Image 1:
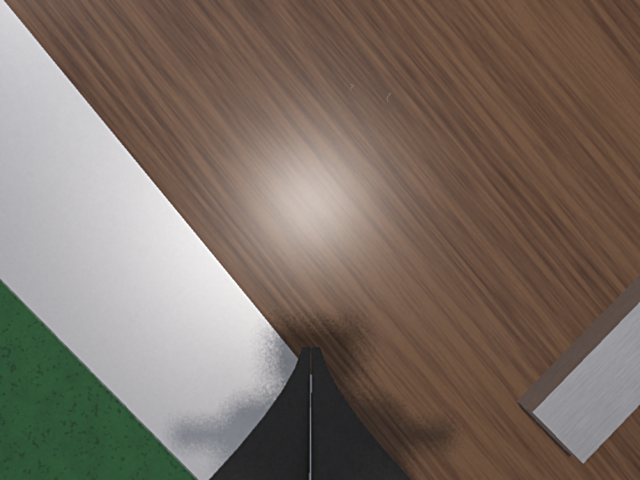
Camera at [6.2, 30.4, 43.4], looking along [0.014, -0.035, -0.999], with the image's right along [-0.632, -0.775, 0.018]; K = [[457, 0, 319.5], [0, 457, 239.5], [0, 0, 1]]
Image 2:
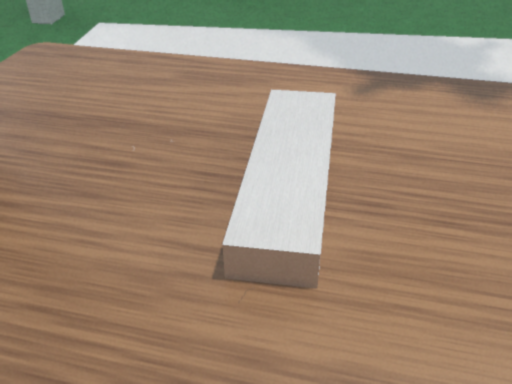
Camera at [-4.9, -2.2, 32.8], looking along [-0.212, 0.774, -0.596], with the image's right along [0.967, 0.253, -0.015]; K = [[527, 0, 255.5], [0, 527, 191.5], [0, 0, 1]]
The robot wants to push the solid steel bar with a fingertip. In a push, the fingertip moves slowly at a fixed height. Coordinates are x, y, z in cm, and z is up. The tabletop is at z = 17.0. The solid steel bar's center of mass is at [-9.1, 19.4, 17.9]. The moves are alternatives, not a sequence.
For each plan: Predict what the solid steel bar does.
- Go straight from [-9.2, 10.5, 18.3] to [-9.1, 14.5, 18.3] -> It slides along with almost no turn.
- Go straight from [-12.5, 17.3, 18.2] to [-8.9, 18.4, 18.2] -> It slides, and turns counterclockwise by about 15° (seen from above).
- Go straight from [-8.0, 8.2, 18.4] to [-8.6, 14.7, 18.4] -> It slides along with almost no turn.
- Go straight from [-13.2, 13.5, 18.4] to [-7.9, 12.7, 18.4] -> It slides, and turns counterclockwise by about 15° (seen from above).
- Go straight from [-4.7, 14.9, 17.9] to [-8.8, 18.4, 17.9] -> It slides, and turns clockwise by about 20° (seen from above).
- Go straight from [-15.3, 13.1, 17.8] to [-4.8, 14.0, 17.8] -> It slides, and turns counterclockwise by about 35° (seen from above).
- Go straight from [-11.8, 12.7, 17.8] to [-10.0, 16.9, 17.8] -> It slides, and turns counterclockwise by about 10° (seen from above).
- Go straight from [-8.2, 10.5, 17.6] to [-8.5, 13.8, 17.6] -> It slides along with almost no turn.
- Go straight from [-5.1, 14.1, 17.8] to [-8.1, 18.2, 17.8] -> It slides, and turns clockwise by about 15° (seen from above).
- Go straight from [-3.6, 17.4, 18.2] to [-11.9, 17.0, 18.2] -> It slides, and turns clockwise by about 40° (seen from above).
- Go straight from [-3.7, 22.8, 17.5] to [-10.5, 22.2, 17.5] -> It slides, and turns counterclockwise by about 30° (seen from above).
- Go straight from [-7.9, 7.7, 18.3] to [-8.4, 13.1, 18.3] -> It slides along with almost no turn.
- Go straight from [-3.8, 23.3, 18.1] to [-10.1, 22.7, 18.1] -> It slides, and turns counterclockwise by about 25° (seen from above).
